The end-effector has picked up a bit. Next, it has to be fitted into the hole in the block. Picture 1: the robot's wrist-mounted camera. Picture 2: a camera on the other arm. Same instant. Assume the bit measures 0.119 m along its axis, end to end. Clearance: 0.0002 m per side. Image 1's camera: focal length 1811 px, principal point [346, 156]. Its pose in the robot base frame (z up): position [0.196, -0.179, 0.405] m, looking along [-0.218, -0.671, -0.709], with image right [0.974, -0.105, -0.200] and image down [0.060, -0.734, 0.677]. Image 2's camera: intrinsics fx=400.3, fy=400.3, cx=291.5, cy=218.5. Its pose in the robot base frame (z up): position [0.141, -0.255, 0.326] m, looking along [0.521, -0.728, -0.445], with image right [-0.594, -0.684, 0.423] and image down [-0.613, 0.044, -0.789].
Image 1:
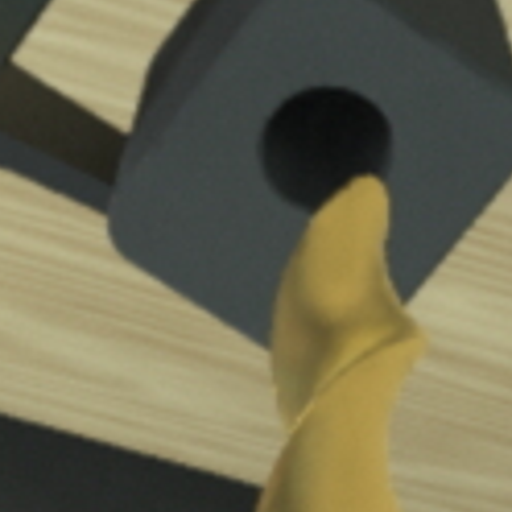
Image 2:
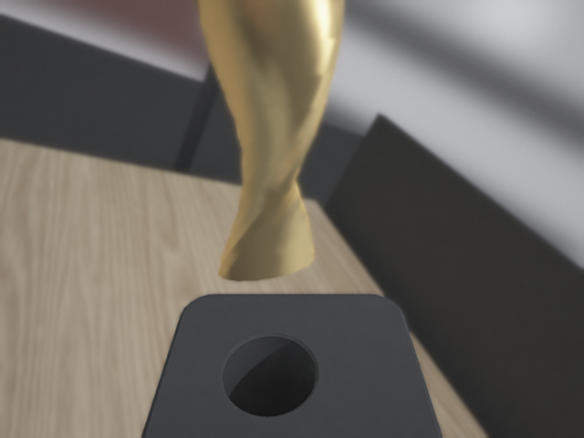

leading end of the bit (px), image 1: [352, 239]
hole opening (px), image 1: [328, 150]
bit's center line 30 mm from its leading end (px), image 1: [348, 425]
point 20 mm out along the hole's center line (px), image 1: [329, 238]
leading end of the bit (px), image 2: [268, 263]
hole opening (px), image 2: [269, 370]
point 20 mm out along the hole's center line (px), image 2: [263, 251]
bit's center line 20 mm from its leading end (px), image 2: [269, 92]
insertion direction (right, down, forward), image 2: [0.00, 0.84, 0.54]
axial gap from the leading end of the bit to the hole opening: 16.3 mm
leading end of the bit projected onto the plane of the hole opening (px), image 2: [272, 354]
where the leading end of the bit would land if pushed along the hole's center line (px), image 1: [349, 167]
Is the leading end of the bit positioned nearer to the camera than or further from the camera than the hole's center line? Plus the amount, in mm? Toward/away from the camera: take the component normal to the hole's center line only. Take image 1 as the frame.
further, 1.8 mm
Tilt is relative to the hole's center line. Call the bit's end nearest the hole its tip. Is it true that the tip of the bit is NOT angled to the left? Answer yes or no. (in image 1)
yes
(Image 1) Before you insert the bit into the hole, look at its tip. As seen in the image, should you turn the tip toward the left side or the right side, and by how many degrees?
The left side, 2 degrees
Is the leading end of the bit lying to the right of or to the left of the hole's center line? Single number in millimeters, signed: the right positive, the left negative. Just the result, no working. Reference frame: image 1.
2.0
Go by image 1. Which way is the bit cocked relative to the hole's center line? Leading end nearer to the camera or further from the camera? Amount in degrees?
nearer, 1°
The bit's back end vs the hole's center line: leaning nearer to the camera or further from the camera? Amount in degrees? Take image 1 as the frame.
further, 1°
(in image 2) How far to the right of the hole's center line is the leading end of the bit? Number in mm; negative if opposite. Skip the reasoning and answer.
0.4
